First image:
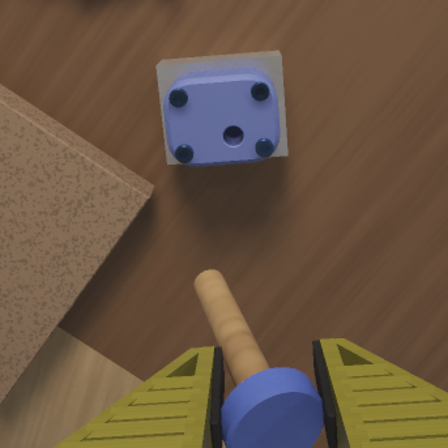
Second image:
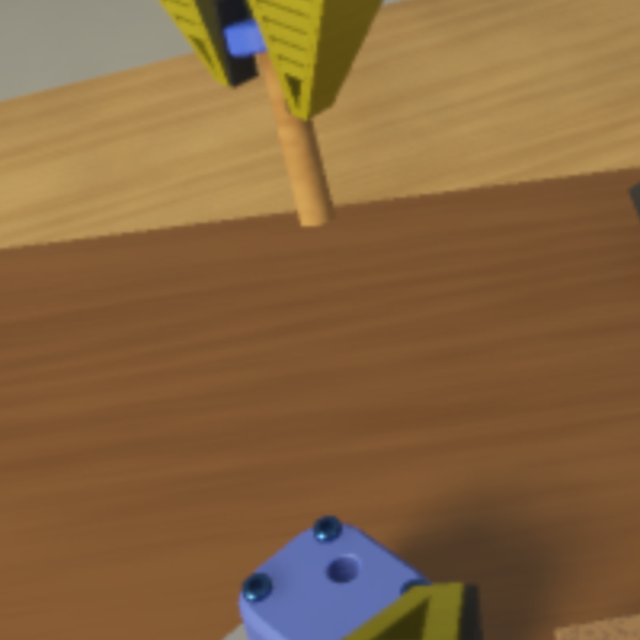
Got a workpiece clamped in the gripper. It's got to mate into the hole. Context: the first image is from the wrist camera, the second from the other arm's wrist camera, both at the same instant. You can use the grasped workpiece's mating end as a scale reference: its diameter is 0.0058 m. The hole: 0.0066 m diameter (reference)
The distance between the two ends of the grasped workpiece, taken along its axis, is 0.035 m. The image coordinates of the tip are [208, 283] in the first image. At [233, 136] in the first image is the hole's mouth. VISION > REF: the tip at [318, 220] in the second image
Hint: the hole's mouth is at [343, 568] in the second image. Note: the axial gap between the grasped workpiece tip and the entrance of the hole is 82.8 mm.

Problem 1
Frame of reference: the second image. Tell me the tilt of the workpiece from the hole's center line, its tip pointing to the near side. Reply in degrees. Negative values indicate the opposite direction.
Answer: +20
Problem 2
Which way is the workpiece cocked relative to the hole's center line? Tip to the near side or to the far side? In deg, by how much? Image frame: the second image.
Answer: near side, 20°
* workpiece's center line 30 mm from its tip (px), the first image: [266, 405]
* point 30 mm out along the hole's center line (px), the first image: [232, 165]
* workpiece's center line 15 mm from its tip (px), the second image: [297, 134]
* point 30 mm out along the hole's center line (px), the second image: [321, 459]
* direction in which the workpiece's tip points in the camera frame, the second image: [0.20, 0.96, 0.19]
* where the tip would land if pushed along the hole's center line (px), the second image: [379, 560]
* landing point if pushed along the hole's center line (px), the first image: [221, 154]
